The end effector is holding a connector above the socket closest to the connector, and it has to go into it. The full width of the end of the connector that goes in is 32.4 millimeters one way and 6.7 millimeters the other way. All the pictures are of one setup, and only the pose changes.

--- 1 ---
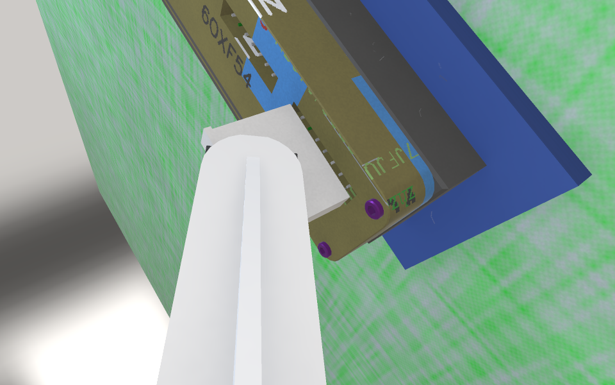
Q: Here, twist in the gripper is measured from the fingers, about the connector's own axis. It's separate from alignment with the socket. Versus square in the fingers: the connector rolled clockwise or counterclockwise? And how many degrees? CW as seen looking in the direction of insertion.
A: Clockwise, 16.6°

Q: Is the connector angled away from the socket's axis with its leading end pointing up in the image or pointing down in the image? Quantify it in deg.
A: Down, 0.9°

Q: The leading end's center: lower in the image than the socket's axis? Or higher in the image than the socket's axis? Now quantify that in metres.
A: Higher, 0.0001 m
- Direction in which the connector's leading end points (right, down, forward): [0.80, -0.37, 0.48]

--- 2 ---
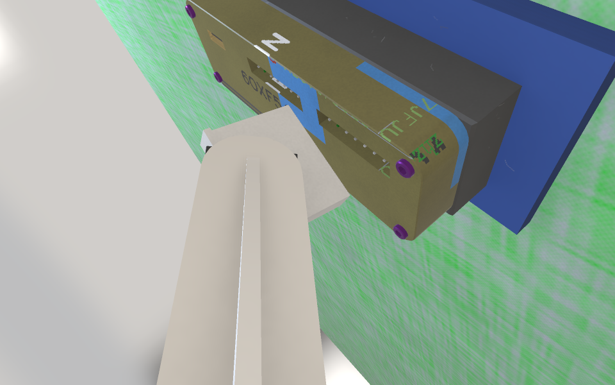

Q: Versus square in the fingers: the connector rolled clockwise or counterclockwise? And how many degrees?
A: Clockwise, 15.2°

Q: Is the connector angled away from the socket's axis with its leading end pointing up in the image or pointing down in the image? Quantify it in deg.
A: Down, 11.0°

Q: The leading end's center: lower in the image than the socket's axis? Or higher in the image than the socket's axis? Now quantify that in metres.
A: Higher, 0.0036 m
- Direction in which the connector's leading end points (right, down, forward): [0.78, -0.38, 0.50]

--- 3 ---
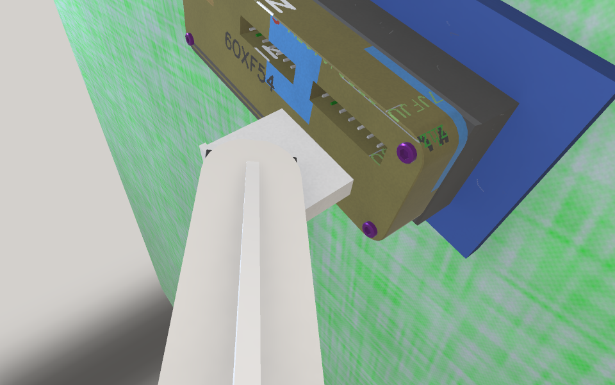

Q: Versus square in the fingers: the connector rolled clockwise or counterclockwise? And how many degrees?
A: 0.0°

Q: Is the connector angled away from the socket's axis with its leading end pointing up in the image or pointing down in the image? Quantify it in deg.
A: Up, 4.3°

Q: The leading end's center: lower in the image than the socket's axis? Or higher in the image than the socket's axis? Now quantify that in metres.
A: Lower, 0.0039 m
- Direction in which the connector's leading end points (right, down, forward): [0.80, -0.48, 0.38]

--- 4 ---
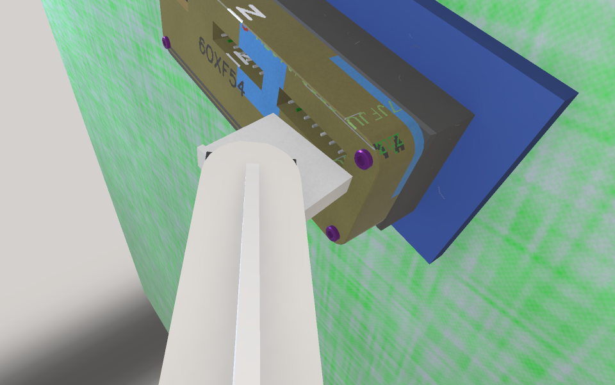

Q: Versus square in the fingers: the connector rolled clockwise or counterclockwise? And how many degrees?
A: 0.0°

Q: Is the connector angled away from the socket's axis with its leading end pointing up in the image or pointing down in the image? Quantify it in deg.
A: Up, 6.7°

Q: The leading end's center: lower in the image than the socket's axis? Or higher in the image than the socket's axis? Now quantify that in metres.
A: Lower, 0.0064 m
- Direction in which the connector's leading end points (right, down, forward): [0.69, -0.47, 0.54]
